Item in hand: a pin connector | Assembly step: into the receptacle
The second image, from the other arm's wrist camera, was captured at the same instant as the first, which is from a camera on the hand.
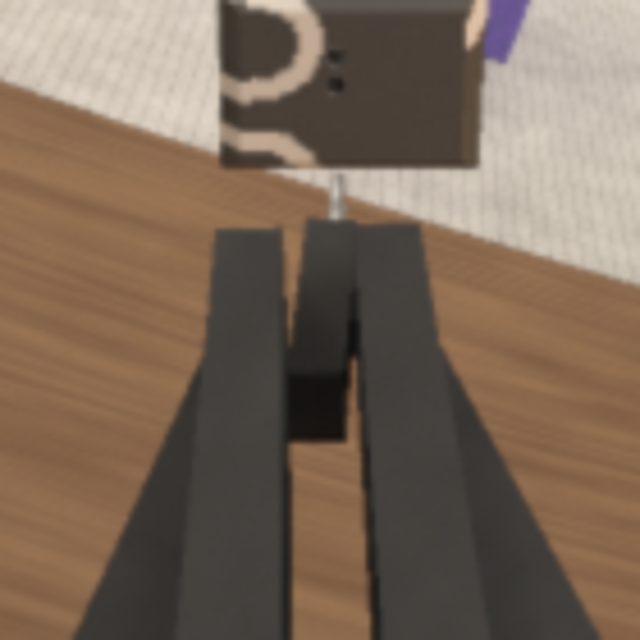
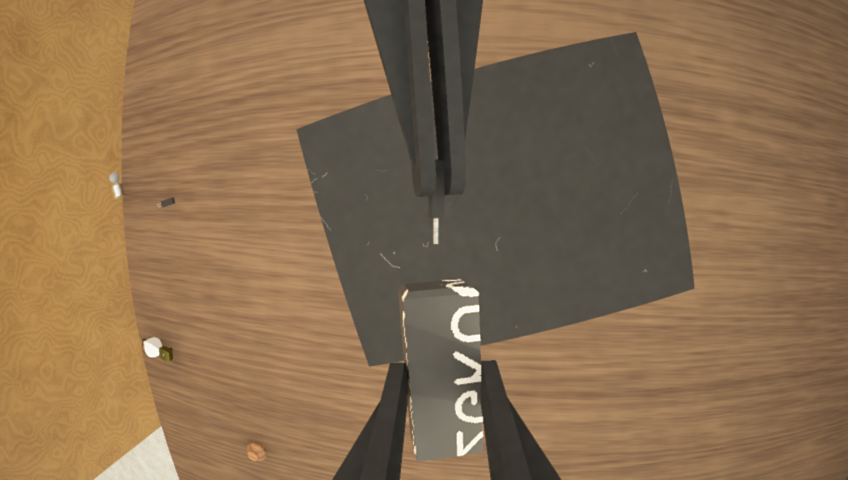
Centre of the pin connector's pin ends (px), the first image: (338, 192)
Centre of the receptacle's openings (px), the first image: (336, 72)
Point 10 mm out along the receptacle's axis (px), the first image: (338, 137)
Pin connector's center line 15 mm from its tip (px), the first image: (326, 316)
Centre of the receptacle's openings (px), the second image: (440, 285)
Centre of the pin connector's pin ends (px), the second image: (436, 243)
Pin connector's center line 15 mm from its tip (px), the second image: (436, 193)
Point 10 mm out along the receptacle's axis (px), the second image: (438, 250)
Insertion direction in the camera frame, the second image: [0.06, 1.00, 0.06]
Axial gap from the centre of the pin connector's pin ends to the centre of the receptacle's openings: 1.2 cm
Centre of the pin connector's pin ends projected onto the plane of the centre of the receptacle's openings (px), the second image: (438, 283)
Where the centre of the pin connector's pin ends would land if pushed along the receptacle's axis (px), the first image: (336, 112)
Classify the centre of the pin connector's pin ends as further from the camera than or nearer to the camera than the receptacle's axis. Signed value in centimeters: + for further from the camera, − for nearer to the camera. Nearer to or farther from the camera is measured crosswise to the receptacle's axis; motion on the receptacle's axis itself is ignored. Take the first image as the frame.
+0.4
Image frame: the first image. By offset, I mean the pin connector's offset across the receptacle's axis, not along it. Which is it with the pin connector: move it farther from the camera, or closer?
Move it closer to the camera, 4 mm.
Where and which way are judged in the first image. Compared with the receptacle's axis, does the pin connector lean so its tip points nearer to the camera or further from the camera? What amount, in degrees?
1° nearer
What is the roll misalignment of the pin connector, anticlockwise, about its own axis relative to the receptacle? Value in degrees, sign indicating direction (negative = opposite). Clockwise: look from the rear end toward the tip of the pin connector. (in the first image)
+2
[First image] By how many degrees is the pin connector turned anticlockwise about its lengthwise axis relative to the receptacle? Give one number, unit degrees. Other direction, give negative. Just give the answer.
+2
